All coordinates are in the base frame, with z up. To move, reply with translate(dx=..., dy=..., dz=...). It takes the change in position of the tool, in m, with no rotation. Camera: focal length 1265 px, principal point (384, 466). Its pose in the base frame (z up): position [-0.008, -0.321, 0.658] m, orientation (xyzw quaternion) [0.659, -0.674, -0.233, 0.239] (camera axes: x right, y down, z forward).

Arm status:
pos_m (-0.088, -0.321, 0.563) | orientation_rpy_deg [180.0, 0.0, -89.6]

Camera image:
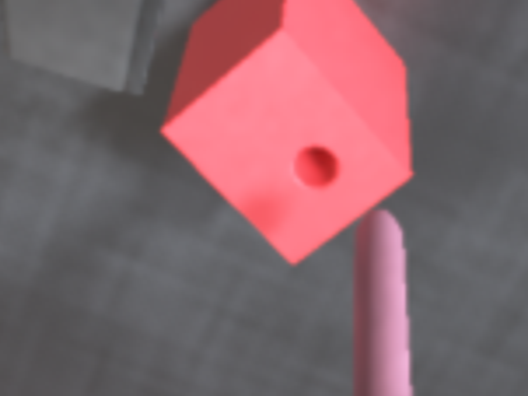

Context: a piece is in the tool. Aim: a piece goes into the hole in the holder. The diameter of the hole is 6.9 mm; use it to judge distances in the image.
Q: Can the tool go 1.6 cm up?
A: translate(dx=0.000, dy=0.000, dz=0.016)
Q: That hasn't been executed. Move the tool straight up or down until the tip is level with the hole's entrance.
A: translate(dx=0.000, dy=0.000, dz=-0.031)
